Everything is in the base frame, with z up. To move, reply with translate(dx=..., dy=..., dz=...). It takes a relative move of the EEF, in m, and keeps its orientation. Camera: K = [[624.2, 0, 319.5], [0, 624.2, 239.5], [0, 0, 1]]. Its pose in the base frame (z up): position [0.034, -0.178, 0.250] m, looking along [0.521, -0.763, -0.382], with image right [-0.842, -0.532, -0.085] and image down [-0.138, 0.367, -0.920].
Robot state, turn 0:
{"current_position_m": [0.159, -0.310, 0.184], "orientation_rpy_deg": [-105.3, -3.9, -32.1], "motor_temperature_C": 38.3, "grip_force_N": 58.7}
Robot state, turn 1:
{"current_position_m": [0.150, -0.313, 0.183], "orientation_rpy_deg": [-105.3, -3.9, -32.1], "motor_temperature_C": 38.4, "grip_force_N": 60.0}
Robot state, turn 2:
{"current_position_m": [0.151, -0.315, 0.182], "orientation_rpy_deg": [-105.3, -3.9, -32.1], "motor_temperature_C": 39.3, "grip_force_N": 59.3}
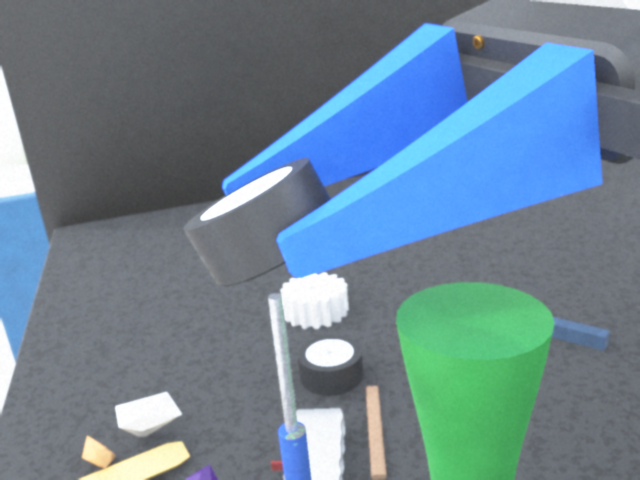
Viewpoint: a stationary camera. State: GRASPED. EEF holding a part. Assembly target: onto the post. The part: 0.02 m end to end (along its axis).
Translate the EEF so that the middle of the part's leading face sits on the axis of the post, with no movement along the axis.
translate(dx=0.002, dy=0.002, dz=0.000)
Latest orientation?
[-105.3, -3.9, -32.1]
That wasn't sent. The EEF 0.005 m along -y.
translate(dx=0.000, dy=-0.005, dz=0.000)
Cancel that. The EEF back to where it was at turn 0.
translate(dx=0.008, dy=0.005, dz=0.002)
